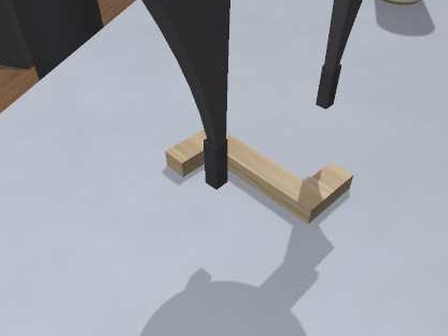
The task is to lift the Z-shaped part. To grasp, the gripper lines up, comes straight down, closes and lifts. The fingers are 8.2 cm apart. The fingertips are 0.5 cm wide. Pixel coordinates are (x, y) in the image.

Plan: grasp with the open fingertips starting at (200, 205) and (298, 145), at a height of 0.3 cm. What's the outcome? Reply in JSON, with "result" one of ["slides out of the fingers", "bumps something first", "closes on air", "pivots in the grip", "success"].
{"result": "success"}
